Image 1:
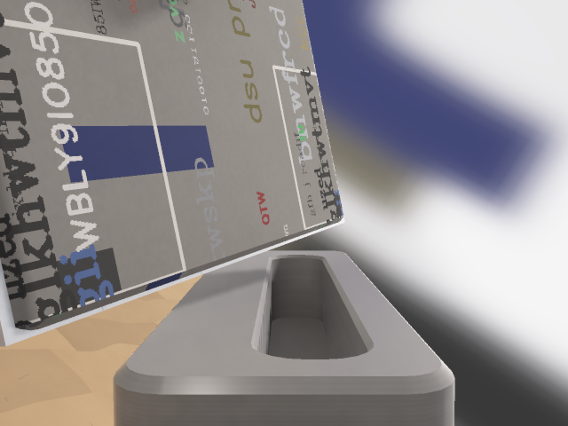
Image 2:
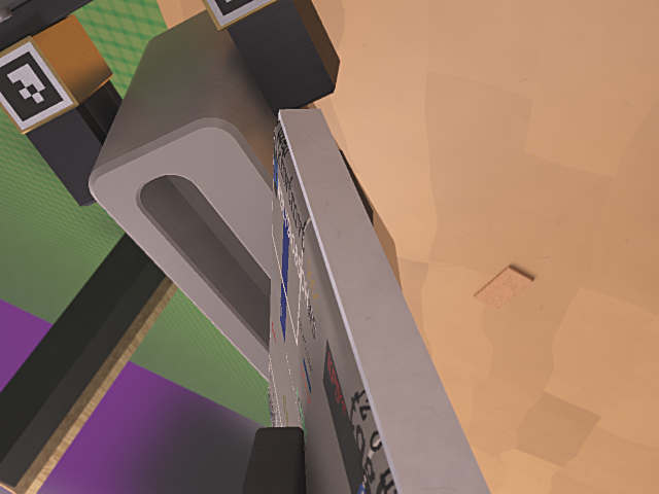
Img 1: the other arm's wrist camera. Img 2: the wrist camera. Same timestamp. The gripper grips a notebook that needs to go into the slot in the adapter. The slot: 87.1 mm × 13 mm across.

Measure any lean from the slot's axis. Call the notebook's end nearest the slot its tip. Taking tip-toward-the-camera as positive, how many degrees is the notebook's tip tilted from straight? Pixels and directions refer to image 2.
-6 degrees
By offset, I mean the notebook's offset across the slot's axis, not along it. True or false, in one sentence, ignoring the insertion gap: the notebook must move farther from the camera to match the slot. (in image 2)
True, it must move farther from the camera.
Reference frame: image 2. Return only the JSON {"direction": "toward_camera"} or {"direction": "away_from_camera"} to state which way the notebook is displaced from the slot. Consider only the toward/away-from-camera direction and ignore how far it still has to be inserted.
{"direction": "toward_camera"}
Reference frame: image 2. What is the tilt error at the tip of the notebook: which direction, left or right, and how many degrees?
Left, 10°
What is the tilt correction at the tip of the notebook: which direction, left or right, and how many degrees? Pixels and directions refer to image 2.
Right, 10°
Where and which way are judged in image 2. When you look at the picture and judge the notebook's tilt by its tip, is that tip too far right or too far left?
The tip is too far left.
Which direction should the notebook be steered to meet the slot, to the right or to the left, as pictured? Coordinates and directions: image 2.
It should be steered to the left.
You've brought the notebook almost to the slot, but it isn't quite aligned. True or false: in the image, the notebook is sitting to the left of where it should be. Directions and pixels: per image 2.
False
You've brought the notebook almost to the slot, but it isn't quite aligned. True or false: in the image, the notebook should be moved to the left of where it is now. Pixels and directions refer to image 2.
True
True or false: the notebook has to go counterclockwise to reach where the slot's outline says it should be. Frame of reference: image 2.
True.
